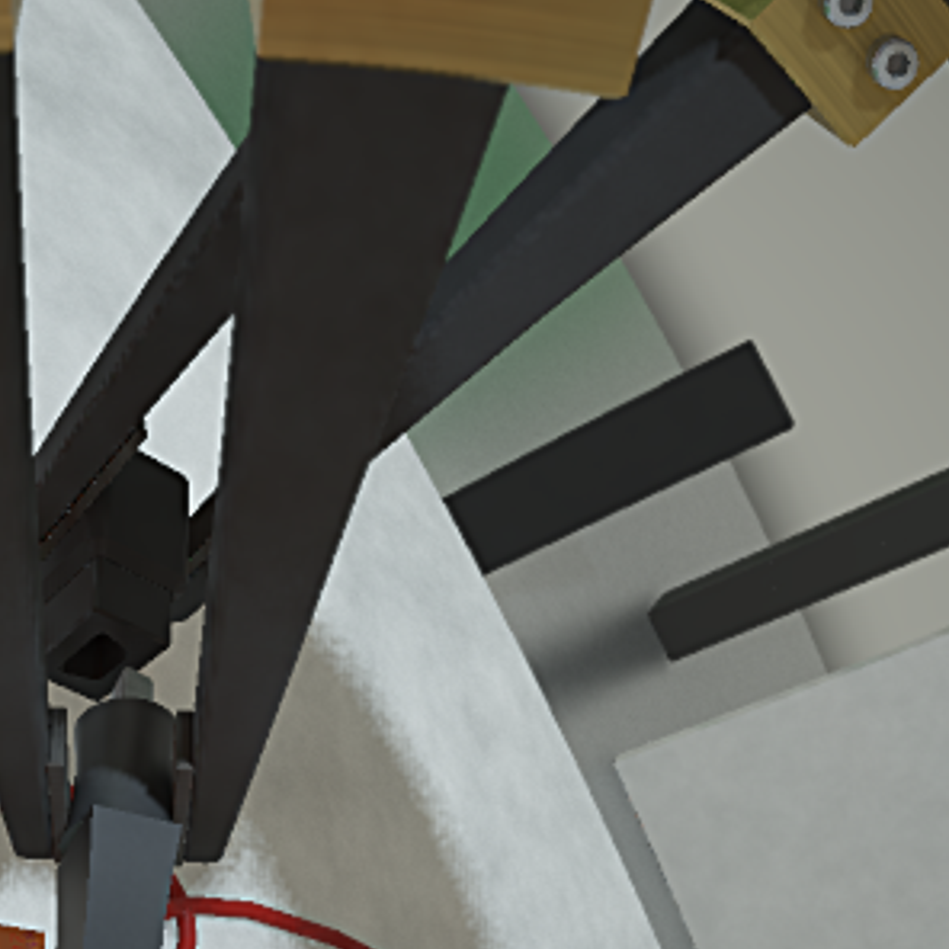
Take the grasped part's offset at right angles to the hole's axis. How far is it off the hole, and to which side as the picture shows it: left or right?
4 mm to the right

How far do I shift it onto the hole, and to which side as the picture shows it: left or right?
4 mm to the left

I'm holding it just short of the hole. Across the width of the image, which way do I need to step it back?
To the left.

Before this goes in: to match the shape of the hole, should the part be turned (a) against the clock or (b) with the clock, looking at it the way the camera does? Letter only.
b

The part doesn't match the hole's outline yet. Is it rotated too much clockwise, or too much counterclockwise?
It's rotated too much counterclockwise.

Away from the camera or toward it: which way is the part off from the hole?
away

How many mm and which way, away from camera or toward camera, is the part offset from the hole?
3 mm away from the camera.

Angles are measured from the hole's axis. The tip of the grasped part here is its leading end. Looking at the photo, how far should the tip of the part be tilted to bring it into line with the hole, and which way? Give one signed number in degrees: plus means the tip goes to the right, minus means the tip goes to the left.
-2°

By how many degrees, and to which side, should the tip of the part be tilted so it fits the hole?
2° to the left
